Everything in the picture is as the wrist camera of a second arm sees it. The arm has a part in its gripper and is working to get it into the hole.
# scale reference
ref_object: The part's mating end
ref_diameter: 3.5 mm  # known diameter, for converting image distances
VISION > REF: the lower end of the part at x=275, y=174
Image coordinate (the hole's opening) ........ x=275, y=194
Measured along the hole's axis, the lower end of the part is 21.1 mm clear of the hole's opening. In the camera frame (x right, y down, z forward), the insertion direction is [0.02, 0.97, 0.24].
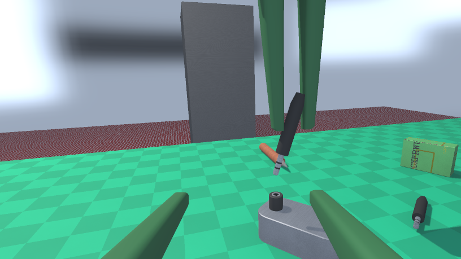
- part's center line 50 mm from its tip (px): x=300, y=95
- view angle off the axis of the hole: 63 deg
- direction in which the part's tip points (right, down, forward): [-0.27, 0.94, 0.20]
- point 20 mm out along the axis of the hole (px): x=276, y=167
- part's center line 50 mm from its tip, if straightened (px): x=275, y=92
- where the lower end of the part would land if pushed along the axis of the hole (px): x=275, y=205

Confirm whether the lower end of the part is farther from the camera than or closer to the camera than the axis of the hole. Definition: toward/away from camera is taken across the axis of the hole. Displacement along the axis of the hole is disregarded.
closer

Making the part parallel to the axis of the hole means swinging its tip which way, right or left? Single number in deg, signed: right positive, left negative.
+17

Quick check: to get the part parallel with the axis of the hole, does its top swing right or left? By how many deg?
left, 17 deg

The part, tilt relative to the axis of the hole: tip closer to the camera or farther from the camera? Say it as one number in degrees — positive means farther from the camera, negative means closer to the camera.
-4

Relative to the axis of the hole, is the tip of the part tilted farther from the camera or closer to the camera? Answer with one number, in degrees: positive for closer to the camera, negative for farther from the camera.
+4
